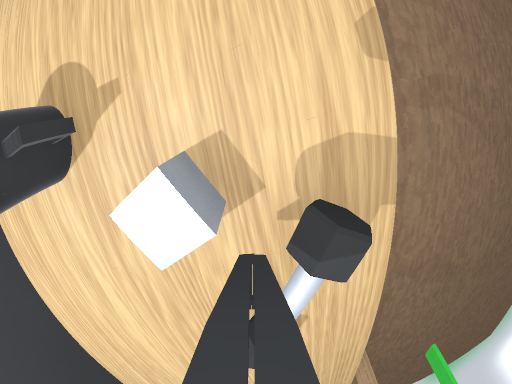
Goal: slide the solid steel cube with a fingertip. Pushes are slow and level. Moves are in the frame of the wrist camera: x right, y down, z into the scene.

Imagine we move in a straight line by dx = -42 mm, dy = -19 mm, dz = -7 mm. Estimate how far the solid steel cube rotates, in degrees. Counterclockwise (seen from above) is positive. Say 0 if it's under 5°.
0
